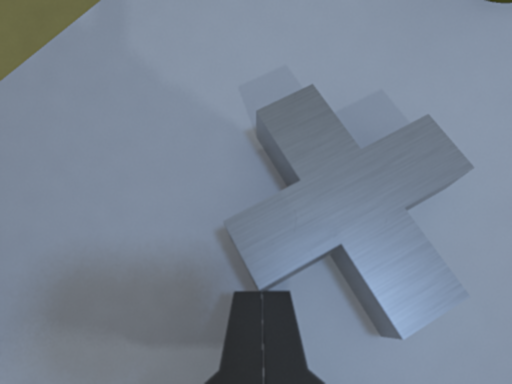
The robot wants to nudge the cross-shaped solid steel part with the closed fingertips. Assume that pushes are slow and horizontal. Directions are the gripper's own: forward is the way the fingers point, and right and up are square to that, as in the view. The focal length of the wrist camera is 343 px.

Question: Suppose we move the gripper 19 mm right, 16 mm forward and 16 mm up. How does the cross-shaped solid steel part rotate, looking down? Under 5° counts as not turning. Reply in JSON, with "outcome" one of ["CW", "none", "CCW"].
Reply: {"outcome": "CW"}
